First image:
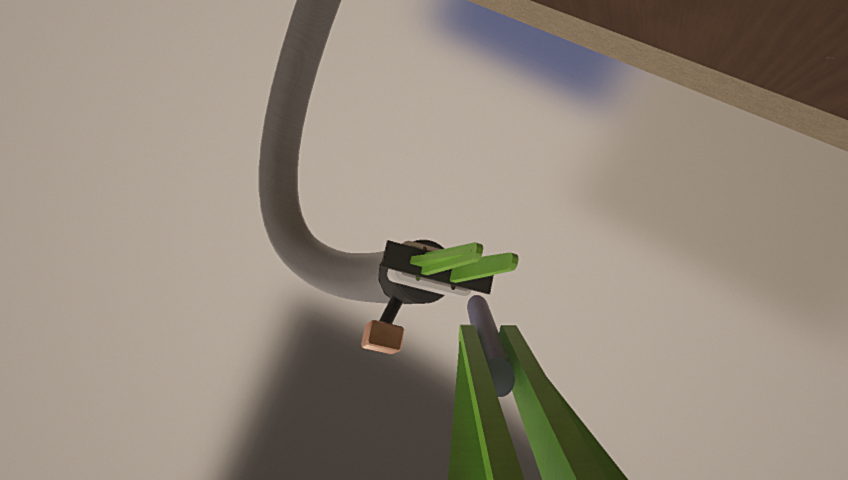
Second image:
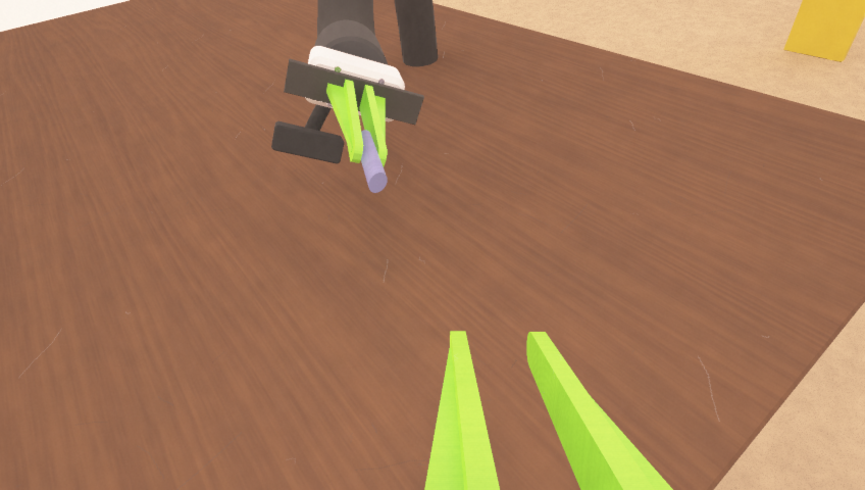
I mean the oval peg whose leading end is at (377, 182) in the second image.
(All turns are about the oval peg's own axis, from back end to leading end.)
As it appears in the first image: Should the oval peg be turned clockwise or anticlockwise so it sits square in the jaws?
Clockwise

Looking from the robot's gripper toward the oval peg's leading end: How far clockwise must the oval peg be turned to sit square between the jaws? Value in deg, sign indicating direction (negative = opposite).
13

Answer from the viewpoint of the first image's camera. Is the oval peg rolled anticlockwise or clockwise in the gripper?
Anticlockwise
